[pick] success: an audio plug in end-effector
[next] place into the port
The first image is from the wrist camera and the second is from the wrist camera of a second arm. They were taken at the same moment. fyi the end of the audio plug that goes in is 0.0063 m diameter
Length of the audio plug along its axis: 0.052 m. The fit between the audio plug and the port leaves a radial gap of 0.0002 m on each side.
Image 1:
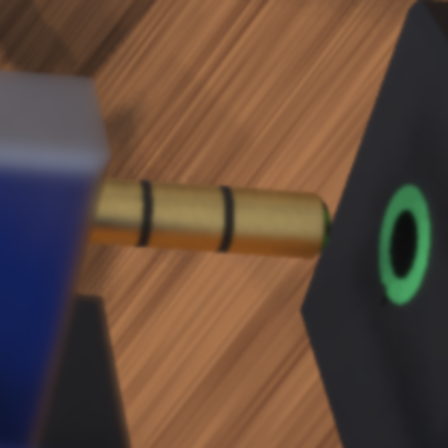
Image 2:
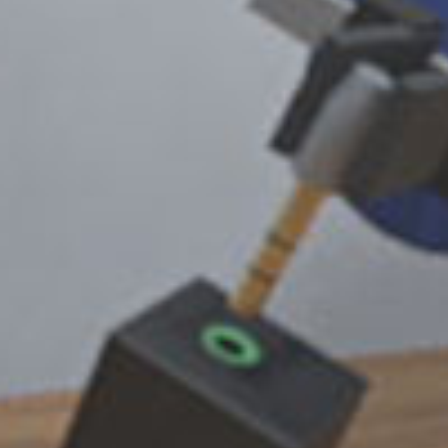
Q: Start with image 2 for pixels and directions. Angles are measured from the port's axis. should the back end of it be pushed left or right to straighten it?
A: left
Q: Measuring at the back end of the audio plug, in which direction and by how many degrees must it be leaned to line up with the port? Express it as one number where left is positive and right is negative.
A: +3.3°
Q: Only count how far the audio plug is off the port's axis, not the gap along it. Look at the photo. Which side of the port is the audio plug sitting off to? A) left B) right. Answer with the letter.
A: A
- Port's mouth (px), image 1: (403, 244)
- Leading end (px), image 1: (322, 226)
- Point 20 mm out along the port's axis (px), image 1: (191, 217)
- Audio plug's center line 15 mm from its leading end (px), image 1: (162, 215)
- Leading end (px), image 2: (242, 311)
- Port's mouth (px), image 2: (230, 345)
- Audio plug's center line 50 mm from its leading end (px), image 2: (369, 85)
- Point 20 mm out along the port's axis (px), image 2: (271, 258)
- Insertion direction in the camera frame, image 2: [-0.47, 0.79, 0.39]
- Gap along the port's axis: 8 mm
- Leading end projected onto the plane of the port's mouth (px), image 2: (226, 344)
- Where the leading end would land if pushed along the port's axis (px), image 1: (405, 236)
